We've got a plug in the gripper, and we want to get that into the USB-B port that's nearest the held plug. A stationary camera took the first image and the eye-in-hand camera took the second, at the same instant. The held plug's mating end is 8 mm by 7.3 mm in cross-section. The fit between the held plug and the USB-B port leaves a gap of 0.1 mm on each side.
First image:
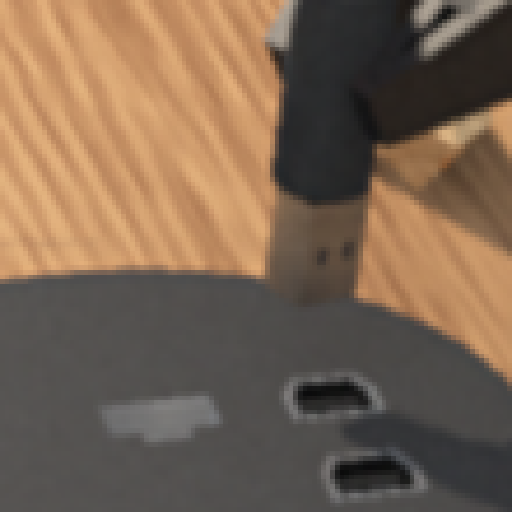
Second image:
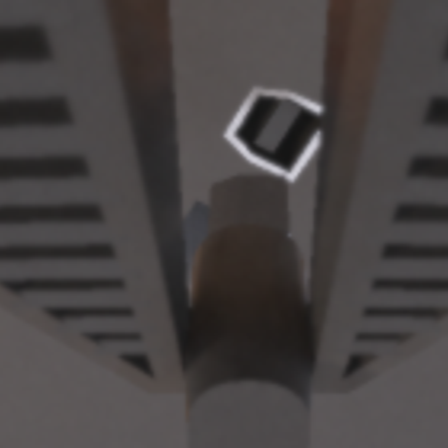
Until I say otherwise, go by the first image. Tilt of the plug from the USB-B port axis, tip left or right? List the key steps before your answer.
Tip at (305, 289)
30 mm back along its center line: (342, 25)
If it were straight, that would be at (300, 24)
The difference has a component of 42.4 px right
At about 9.73 px/mm, that's 42.4 / 9.73 = 4.4 mm
Its back end leans asin(4.4 / 30) = 8° that way, so its tip points left
Answer: Left

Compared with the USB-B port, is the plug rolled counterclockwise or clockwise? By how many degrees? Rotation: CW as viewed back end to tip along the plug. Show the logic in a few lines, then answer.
Across its tip, its midline runs from (276, 296) to (333, 282)
Matched to the USB-B port, that would run from (268, 288) to (341, 290)
So it's rolled about 28° counterclockwise
Answer: 28° counterclockwise
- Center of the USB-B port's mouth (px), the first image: (330, 396)
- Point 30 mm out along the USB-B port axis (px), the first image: (326, 136)
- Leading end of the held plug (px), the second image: (248, 208)
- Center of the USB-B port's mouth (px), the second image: (277, 130)
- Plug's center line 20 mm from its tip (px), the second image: (248, 322)
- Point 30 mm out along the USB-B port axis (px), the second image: (253, 312)
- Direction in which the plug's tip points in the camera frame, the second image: [0.00, -0.65, 0.76]
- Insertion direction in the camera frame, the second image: [0.09, -0.73, 0.67]
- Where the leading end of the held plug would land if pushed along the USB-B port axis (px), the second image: (258, 142)
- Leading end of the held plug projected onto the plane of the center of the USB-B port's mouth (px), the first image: (307, 394)

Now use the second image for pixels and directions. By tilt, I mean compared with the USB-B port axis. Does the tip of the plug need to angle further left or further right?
Further right
